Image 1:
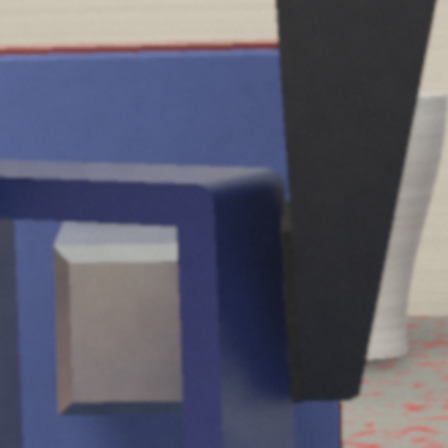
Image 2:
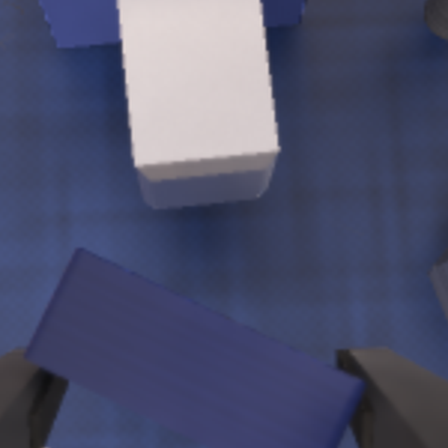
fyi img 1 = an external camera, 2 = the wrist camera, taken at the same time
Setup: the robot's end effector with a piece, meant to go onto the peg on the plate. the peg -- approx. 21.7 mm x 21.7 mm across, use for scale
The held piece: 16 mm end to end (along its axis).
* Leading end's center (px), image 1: (133, 343)
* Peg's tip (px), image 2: (207, 190)
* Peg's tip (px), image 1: (140, 331)
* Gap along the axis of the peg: 22 mm
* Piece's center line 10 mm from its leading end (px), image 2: (191, 380)
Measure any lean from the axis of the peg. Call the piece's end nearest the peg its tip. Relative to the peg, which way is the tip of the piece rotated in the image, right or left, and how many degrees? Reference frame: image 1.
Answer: Right, 32 degrees
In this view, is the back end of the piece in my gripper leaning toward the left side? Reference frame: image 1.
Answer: Yes
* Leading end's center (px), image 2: (218, 323)
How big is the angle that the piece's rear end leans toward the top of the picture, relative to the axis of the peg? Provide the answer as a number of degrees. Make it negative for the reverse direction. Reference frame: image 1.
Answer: -3
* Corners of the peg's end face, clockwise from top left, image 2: (150, 181), (266, 168), (257, 198), (156, 209)
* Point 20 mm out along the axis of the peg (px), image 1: (139, 352)
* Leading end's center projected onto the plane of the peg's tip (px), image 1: (134, 321)
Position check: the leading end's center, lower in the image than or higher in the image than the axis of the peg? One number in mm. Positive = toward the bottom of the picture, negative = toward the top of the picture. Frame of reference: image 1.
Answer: -1
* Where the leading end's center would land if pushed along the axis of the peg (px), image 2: (203, 188)
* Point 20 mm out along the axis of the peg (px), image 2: (221, 312)
